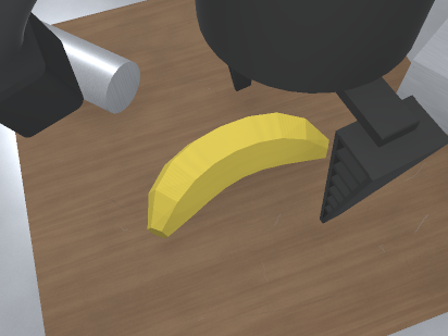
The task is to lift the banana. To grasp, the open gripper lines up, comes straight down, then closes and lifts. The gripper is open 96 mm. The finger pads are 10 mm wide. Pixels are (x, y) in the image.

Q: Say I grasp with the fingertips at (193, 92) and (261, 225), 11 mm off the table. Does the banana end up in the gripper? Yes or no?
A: Yes
